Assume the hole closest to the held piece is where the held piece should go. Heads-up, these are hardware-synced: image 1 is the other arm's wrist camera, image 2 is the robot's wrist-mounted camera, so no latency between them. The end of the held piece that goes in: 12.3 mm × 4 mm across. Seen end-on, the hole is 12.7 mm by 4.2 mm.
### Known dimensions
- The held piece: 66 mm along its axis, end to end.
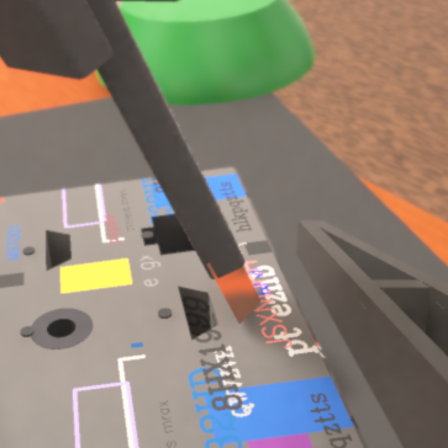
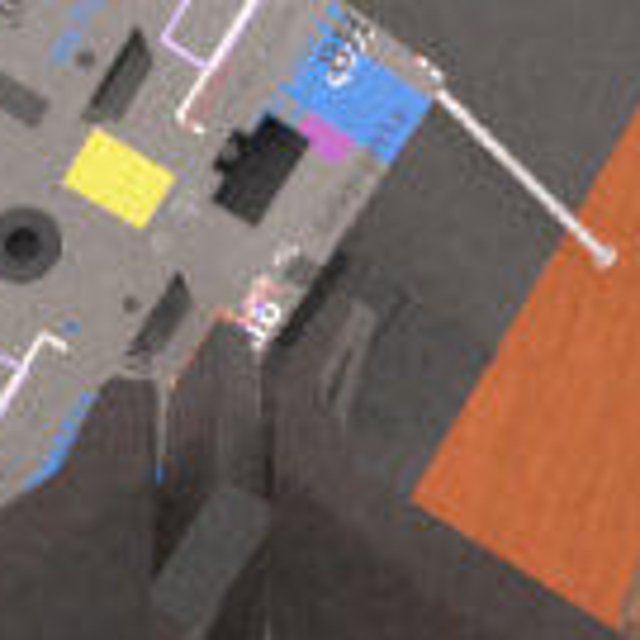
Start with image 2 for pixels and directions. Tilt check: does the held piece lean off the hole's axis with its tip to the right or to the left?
right
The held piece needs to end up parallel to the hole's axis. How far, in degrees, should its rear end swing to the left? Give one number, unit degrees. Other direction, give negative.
-18
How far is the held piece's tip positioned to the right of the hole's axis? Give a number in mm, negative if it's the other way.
5.3
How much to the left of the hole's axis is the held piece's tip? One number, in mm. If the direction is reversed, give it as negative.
-5.3
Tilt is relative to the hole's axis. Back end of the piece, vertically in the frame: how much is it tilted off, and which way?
9°, up
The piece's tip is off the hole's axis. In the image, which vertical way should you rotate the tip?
Up
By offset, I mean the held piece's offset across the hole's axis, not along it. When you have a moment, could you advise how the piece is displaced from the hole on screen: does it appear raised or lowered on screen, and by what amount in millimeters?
Lowered, 3.4 mm
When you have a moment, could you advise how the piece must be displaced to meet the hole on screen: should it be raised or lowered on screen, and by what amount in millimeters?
Raised, 3.4 mm
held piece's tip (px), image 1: (241, 292)
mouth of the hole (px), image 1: (198, 310)
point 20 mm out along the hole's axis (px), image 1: (190, 189)
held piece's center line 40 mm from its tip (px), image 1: (121, 61)
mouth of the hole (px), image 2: (163, 322)
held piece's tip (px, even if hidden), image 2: (210, 349)
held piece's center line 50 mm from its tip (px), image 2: (210, 486)
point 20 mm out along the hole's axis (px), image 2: (215, 388)
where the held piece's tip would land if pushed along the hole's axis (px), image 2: (205, 343)
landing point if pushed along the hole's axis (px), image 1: (241, 303)
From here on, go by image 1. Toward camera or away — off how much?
1.2 mm away from the camera.
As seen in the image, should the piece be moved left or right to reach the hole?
Left
